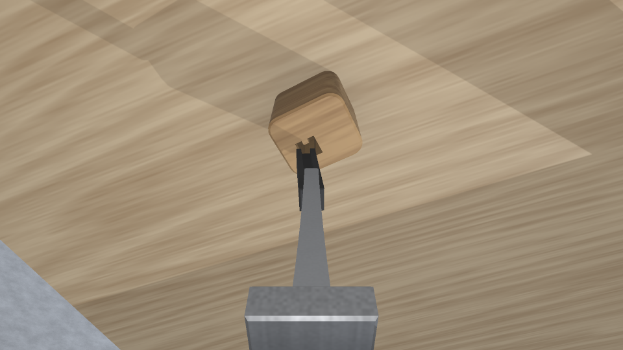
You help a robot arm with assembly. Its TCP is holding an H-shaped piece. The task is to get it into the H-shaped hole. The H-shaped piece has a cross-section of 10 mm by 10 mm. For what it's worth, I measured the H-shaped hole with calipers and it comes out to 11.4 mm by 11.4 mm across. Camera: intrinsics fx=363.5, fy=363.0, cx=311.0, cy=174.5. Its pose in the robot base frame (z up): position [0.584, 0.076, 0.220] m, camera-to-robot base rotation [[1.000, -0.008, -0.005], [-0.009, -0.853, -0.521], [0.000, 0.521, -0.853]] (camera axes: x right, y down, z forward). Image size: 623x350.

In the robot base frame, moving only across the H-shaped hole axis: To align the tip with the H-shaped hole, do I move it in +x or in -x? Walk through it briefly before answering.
Move right ≈ 1.8 mm, along [1.00, -0.03, 0.00]
Move away from the camera ≈ -3.2 mm, along [-0.03, -1.00, 0.00]
x: 1.8 × 1.0 + -3.2 × -0.03 = 1.9 mm
So: +x
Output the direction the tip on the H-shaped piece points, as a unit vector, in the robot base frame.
[-0.06, -0.18, -0.98]
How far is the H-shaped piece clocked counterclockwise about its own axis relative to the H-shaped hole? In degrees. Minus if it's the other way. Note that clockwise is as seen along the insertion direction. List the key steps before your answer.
Across its tip, its midline runs from [297, 157] to [313, 157]
Matched to the H-shaped hole, that would run from [298, 160] to [312, 153]
So it's rolled about 27° clockwise
So: -27
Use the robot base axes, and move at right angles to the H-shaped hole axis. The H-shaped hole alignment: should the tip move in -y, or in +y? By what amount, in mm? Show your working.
Move right ≈ 1.8 mm, along [1.00, -0.03, 0.00]
Move away from the camera ≈ -3.2 mm, along [-0.03, -1.00, 0.00]
y: 1.8 × -0.03 + -3.2 × -1.0 = 3.1 mm
So: 3.1 mm +y
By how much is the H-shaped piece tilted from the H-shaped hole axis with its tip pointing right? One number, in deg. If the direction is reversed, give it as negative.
-3
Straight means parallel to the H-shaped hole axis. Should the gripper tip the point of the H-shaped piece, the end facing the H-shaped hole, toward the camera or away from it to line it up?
Toward the camera
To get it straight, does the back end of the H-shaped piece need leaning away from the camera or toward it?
Away from the camera
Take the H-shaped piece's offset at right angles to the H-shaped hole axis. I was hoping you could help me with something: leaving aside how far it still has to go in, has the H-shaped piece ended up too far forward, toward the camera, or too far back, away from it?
back
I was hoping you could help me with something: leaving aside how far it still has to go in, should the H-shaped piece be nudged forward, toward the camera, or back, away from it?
forward
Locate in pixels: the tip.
[305, 157]
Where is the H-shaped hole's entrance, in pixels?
[309, 148]
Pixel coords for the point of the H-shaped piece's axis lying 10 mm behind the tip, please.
[306, 163]
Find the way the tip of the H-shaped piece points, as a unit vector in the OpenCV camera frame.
[-0.06, -0.36, 0.93]
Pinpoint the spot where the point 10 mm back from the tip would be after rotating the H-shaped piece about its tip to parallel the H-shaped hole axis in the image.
[305, 166]
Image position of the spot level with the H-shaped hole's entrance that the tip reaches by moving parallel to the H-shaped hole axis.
[305, 153]
